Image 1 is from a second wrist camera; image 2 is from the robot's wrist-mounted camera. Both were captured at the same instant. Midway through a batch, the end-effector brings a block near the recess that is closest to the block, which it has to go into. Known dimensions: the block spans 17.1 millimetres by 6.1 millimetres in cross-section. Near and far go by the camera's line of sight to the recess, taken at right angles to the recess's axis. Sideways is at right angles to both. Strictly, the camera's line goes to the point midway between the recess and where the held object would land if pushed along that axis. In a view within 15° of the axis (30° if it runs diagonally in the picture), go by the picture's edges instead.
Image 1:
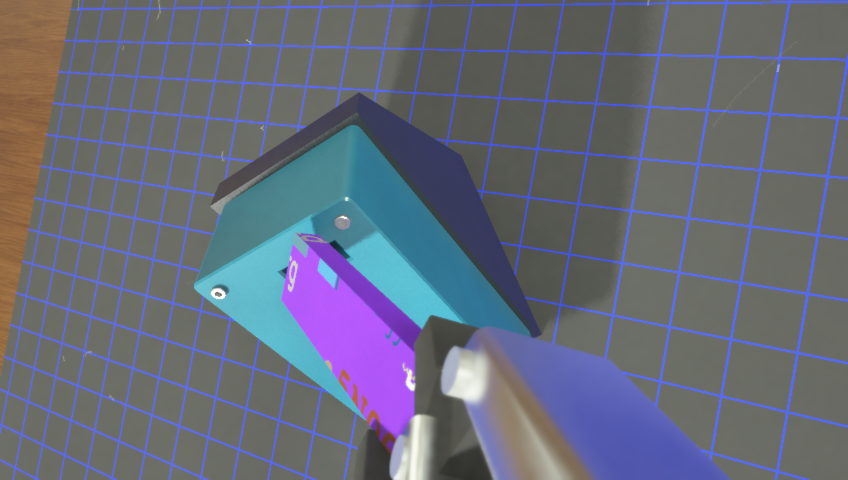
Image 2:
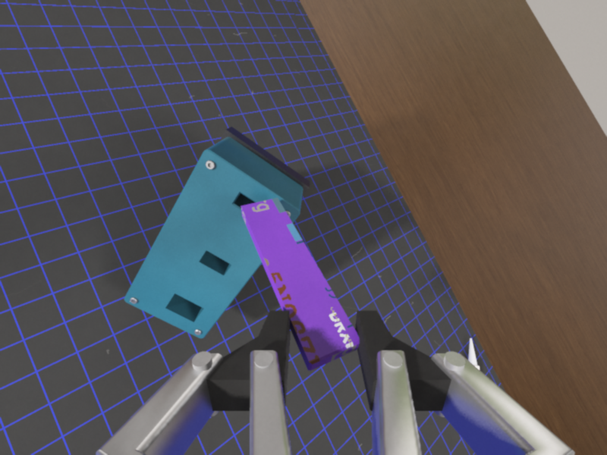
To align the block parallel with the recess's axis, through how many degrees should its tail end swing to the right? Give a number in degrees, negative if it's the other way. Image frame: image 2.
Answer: -32.1

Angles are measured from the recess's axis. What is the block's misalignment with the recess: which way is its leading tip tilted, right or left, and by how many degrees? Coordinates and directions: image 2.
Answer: Left, 32.1 degrees

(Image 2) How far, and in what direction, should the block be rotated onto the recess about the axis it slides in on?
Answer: 35.5 degrees clockwise

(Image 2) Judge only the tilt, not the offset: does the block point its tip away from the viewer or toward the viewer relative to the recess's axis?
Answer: Toward

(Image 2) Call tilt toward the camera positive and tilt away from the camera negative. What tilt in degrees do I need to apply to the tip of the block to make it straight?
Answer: -4.5°

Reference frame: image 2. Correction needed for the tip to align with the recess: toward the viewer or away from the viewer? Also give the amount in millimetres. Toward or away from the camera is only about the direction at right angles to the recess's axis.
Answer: Away, 6 mm

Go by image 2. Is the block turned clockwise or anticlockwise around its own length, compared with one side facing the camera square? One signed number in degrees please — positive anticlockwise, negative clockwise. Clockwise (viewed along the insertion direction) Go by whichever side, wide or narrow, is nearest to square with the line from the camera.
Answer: -17.2

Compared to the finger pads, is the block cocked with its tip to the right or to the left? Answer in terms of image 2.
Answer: Left

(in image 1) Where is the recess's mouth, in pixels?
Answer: (315,265)

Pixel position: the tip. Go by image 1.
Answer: (299,266)

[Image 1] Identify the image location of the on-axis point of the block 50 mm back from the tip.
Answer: (385,365)

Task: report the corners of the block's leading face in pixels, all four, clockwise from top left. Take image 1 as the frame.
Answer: (296,234), (315,236), (302,297), (283,296)

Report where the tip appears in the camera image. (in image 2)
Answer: (259,205)

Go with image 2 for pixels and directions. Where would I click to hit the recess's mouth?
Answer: (252,208)

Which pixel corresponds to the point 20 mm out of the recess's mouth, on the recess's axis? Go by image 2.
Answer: (243,226)

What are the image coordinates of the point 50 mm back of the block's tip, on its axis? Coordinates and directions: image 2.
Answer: (303,293)

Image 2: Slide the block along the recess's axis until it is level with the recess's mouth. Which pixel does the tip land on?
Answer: (262,200)

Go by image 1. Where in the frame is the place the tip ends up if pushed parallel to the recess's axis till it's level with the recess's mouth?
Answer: (303,247)
